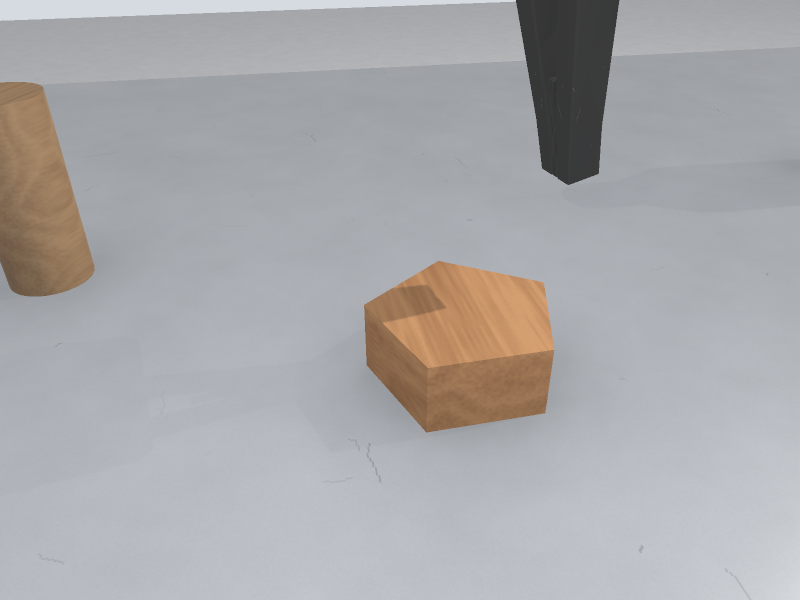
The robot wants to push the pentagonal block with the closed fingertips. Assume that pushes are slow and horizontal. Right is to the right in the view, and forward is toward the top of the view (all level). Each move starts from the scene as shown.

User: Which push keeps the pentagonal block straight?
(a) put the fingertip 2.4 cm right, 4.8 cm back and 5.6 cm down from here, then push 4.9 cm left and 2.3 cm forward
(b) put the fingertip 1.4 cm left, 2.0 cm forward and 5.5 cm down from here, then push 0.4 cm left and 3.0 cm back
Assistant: (a)

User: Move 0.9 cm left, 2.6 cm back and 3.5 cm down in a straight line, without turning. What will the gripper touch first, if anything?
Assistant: Nothing

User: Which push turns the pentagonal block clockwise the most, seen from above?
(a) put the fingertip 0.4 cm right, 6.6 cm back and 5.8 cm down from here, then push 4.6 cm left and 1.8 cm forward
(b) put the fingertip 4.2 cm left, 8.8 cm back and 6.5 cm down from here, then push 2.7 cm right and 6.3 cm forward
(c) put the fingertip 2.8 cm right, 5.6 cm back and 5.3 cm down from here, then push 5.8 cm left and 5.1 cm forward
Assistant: (a)
